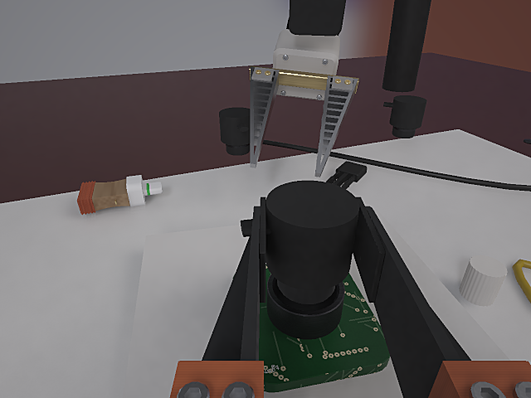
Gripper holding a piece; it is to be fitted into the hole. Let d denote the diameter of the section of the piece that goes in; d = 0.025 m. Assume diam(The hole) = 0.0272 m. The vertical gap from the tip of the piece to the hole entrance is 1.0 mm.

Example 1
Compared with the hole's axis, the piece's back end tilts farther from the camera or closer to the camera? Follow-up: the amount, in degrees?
0 degrees
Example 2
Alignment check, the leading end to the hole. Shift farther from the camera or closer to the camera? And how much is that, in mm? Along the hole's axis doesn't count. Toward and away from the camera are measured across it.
0 mm
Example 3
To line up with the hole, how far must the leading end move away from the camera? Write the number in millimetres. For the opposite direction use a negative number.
0
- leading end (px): [305, 283]
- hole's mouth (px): [305, 285]
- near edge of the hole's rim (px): [303, 309]
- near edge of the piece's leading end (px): [304, 304]
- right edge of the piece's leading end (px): [333, 286]
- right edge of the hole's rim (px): [337, 288]
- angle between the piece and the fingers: 90 degrees
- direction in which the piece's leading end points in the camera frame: [0.00, 0.86, 0.51]
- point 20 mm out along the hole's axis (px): [308, 248]
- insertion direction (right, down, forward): [0.00, 0.86, 0.51]
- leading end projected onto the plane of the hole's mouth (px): [305, 285]
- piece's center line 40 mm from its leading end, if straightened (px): [311, 204]
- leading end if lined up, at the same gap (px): [305, 283]
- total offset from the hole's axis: 0 mm
